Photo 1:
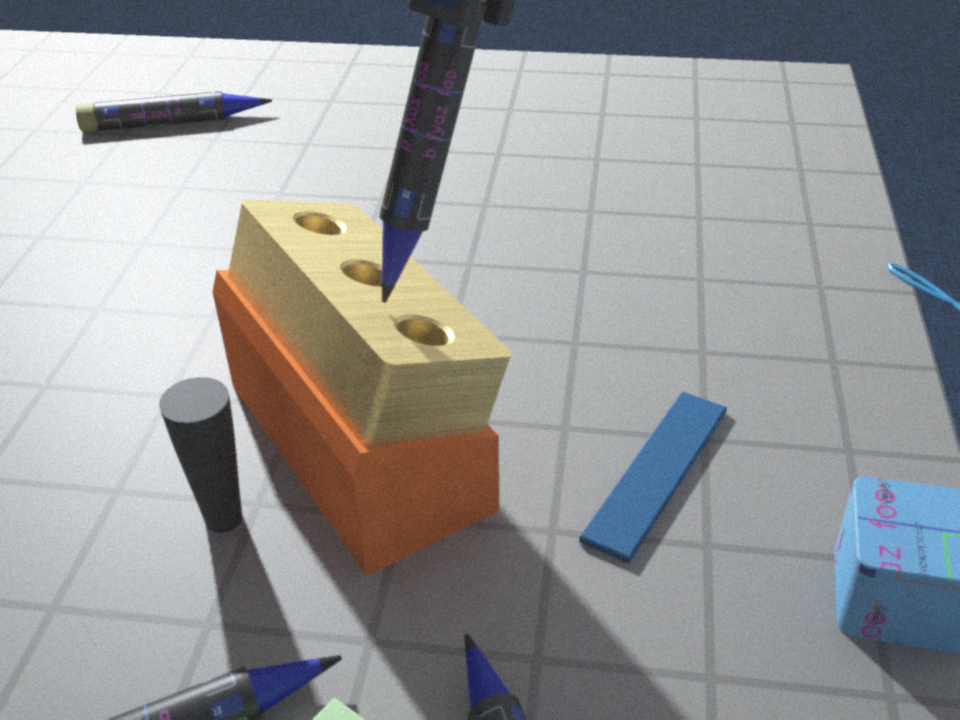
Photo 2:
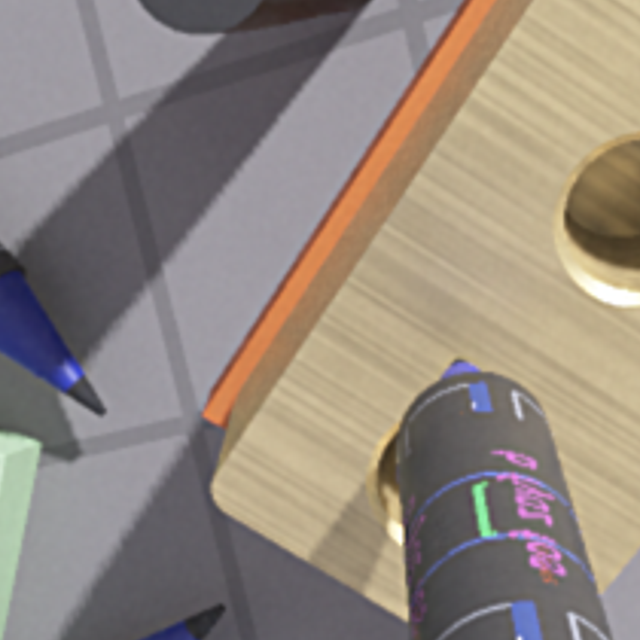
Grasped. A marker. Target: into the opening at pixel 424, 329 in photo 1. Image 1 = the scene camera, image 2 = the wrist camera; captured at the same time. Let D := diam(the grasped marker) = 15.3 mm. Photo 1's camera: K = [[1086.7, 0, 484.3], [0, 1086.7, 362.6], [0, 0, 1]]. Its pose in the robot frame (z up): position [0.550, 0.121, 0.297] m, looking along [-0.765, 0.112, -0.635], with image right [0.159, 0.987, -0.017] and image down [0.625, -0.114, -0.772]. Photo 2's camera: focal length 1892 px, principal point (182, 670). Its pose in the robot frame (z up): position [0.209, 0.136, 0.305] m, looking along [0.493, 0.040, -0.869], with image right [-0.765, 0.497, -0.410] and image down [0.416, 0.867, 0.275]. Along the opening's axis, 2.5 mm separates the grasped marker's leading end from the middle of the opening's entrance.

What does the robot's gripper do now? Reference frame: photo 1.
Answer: Tilt the marker's back end 3 degrees toward the camera, pivoting on its leading end. Shift the marker 14.2 mm right and 6.0 mm toward the camera. Then guide it straight in.

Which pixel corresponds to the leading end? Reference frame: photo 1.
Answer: (384, 301)

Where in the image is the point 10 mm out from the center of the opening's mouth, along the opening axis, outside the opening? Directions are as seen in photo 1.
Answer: (432, 301)

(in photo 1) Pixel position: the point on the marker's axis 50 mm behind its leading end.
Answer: (422, 147)

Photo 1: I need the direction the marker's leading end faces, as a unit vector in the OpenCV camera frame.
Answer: [-0.26, 0.88, 0.40]

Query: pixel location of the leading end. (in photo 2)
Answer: (458, 364)

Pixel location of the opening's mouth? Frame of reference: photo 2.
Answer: (447, 482)

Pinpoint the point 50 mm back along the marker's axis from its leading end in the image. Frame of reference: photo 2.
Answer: (489, 534)

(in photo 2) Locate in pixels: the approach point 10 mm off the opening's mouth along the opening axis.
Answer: (447, 517)

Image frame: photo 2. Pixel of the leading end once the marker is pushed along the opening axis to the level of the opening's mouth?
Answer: (458, 357)

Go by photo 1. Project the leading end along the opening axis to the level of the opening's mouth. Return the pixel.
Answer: (382, 308)

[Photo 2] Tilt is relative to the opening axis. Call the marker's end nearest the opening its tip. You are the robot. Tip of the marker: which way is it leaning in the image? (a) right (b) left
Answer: b

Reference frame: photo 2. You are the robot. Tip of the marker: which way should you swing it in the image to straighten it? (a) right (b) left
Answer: a
